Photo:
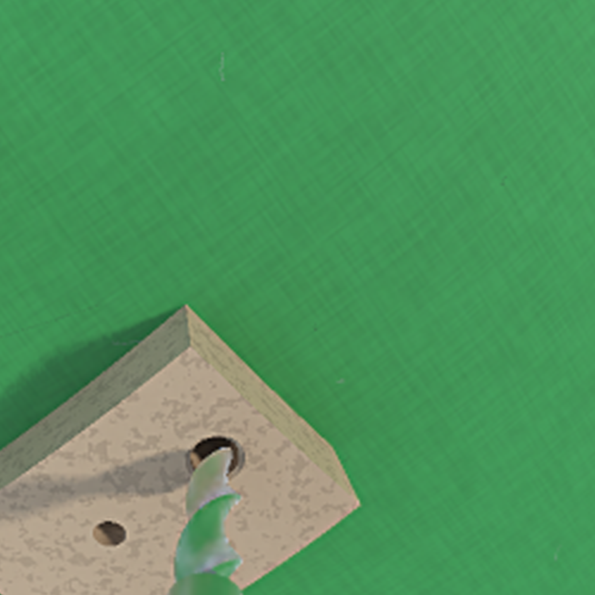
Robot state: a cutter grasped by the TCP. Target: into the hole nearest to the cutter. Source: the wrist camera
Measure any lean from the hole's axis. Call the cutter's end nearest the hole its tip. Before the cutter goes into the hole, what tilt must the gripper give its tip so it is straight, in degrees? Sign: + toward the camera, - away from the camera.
+10°
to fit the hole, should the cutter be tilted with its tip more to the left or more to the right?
left
